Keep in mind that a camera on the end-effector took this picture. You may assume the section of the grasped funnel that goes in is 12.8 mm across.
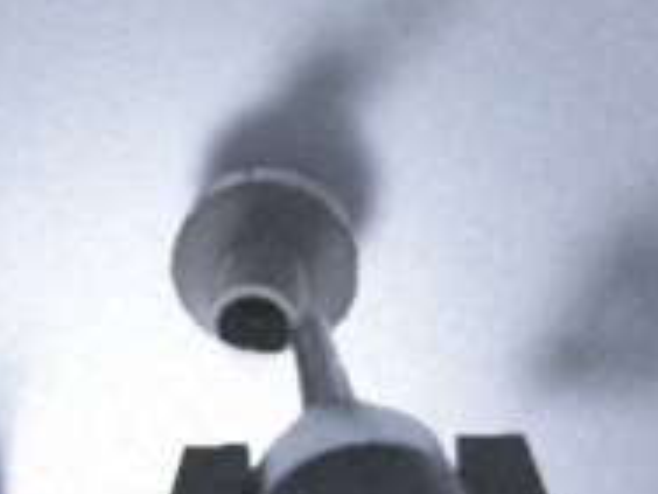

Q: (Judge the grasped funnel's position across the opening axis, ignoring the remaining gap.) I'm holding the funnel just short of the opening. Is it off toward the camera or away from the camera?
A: It's off toward the camera.
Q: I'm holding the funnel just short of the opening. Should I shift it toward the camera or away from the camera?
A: I should shift it away from the camera.
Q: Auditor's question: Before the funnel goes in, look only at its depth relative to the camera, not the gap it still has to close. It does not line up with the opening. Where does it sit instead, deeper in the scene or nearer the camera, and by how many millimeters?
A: Nearer the camera, 3 mm
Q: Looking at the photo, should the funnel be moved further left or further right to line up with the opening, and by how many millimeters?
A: Further left, 15 mm
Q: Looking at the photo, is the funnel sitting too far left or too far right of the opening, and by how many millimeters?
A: Too far right, 15 mm
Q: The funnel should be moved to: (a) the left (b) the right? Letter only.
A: a
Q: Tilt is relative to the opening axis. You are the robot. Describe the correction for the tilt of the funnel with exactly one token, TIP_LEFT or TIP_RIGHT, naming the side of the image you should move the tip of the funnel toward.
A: TIP_RIGHT
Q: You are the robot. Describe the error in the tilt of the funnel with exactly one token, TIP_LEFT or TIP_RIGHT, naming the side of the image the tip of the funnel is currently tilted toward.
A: TIP_LEFT
